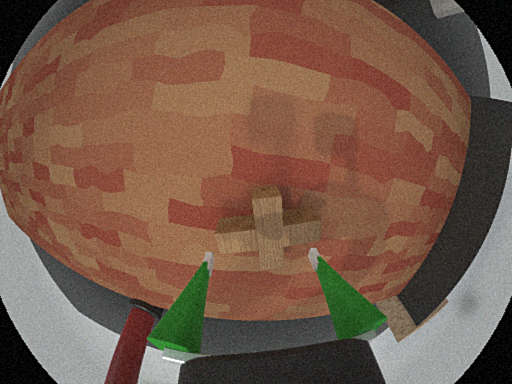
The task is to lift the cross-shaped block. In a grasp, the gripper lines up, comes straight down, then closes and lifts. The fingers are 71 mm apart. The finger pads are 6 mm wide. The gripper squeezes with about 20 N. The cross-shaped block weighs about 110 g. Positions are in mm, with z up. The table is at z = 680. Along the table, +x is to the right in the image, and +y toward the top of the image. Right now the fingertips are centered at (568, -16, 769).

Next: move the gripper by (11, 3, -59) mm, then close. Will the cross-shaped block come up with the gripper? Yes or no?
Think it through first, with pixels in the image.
Open fingertips: (233, 213) and (301, 212)
Their height above the table: 30 mm
Way in: clear.
The fingers overlap it by 3 mm from their tips.
Width at the pads: 29 mm
Once gripped, the pads press on it about 5° from head-on.
Weight: about 110 g
Center of mass: (268, 230), 31 mm horizontally from the middle of where it's gripped
The pads can hold that.
Answer: Yes
